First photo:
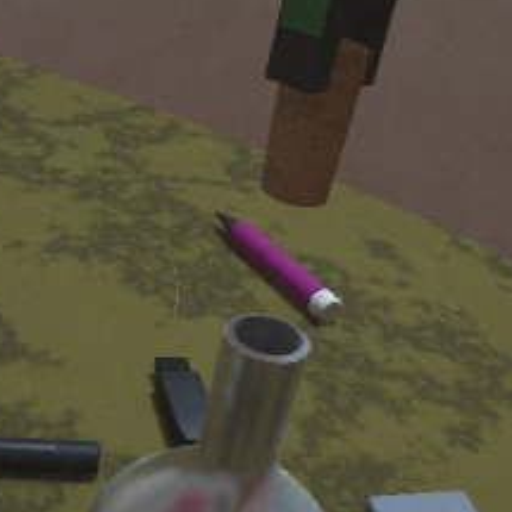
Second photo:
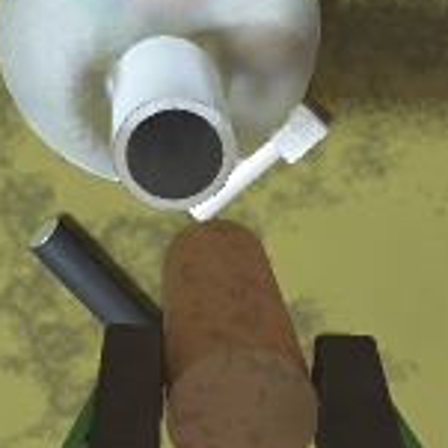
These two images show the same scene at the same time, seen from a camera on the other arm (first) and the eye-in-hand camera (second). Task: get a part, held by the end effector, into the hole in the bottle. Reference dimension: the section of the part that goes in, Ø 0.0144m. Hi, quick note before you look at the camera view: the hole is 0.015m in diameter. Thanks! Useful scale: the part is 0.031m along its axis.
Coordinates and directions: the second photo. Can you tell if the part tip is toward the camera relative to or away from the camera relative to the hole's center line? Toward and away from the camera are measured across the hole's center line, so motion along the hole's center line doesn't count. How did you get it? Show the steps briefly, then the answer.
The second photo: tip at [215, 266], hole at [174, 154]
The first photo: tip at [293, 192], hole at [267, 335]
Let g be the gap along the axis, d the offset away from the second photo's camera, and s the offset to the right in the second photo
s ≈ 3.1 mm
In the second photo it looks 14.3 mm out along the axis: 0.39 g + 0.92 d - 0.02 s = 14.3
In the first photo it looks 28.0 mm out along the axis: 0.86 g + 0.11 d - 0.5 s = 28.0
Solving: g = 34.2 mm, d = 1.1 mm
So: away
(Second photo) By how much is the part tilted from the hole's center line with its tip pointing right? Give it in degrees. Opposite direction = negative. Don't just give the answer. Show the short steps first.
Tip at [215, 266]
30 mm back along its center line: [241, 412]
If it were straight, that would be at [241, 412]
The difference has a component of 0.0 px right
At about 10.13 px/mm, that's 0.0 / 10.13 = 0.0 mm
Its rear end leans asin(0.0 / 30) = 0° that way
So: 0
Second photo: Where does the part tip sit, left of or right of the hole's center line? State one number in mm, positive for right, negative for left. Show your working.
Tip at [215, 266], hole at [174, 154]
Gap along the axis ≈ 34.3 mm
Pushed straight in, it lands at [195, 158]
Its miss has a component of 20.3 px right
Scale that way ≈ 6.54 px/mm
Offset = 20.3 / 6.54 = 3.1 mm
So: 3.1
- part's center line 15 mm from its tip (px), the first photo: [311, 120]
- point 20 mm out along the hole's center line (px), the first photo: [288, 253]
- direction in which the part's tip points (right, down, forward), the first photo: [-0.15, 0.77, 0.62]
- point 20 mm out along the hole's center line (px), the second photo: [182, 211]
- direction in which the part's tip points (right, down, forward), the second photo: [0.00, -0.29, 0.96]
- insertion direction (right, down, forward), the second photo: [0.00, -0.29, 0.96]
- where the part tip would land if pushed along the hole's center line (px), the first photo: [257, 339]
